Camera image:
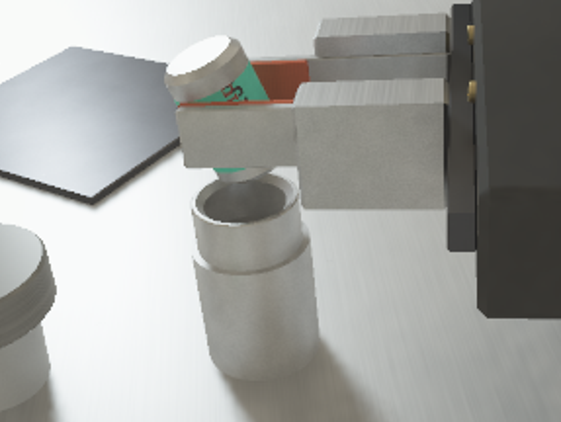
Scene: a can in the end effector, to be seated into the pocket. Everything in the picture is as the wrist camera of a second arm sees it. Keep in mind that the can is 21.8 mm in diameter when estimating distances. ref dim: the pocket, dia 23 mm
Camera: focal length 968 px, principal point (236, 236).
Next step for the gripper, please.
Tilt the can's top 19° to the right, pivoting on its bottom. Move the can 4.4 mm to the left and 3.8 mm toward the viewer. Then push it straight in.
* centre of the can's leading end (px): (256, 163)
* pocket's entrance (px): (244, 196)
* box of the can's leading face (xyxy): [226, 144, 285, 184]
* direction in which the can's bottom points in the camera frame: [0.43, 0.76, 0.49]
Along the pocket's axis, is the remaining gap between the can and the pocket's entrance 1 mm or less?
no
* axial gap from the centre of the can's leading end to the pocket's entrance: 7.6 mm
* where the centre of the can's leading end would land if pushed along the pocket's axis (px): (259, 187)
